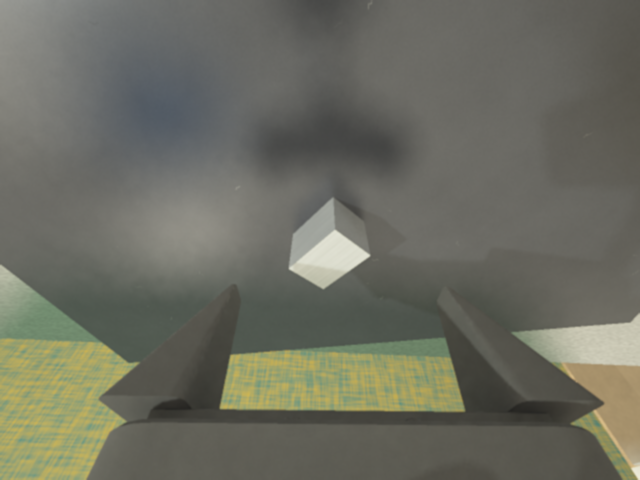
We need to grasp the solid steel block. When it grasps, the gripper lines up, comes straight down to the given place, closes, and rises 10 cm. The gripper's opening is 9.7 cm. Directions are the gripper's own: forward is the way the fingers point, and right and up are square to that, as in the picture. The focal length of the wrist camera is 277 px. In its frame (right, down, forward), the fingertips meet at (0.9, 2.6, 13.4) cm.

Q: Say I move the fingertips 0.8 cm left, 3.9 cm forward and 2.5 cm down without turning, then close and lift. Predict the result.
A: It slips out as the fingers close.

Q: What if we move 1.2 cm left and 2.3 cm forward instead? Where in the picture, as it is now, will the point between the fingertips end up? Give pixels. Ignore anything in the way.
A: (316, 260)

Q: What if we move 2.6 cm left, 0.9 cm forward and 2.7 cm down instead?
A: (291, 310)

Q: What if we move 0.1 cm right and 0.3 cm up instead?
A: (341, 289)

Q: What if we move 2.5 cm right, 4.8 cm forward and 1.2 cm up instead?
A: (380, 215)

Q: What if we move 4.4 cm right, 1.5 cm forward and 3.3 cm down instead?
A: (408, 309)
